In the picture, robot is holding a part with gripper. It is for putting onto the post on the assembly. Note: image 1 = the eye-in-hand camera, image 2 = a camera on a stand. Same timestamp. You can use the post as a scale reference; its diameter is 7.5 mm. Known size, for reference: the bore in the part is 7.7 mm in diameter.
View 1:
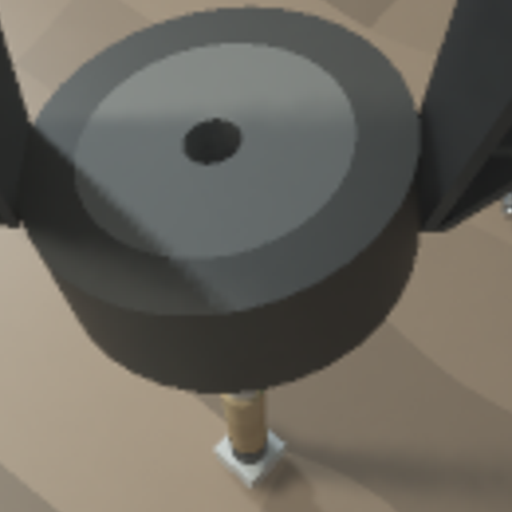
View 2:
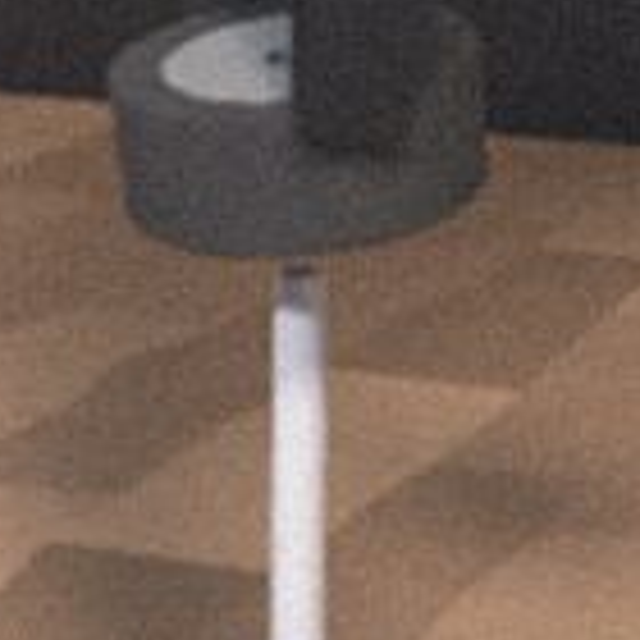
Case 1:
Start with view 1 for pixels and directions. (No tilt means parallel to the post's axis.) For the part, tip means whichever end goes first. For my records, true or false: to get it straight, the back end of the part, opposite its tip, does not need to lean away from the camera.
True
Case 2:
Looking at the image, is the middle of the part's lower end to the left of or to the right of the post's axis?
right
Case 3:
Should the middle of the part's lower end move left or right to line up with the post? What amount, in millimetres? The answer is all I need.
1.9 mm left
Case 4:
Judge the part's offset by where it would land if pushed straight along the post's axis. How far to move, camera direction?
1.4 mm away from the camera.
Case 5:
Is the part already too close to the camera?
Yes
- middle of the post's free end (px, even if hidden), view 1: (227, 261)
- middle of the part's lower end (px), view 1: (237, 234)
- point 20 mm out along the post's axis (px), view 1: (219, 196)
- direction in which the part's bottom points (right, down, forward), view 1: [0.17, 0.58, 0.80]
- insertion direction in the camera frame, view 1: [0.05, 0.46, 0.88]
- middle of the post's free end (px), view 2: (301, 270)
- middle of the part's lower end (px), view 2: (306, 190)
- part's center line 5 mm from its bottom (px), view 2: (302, 157)
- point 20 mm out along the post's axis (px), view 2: (302, 131)
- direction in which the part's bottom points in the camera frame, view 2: [0.13, 0.90, 0.41]
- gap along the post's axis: 11.0 mm
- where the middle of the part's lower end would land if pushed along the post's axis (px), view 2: (305, 266)
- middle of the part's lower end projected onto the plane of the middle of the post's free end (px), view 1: (240, 268)
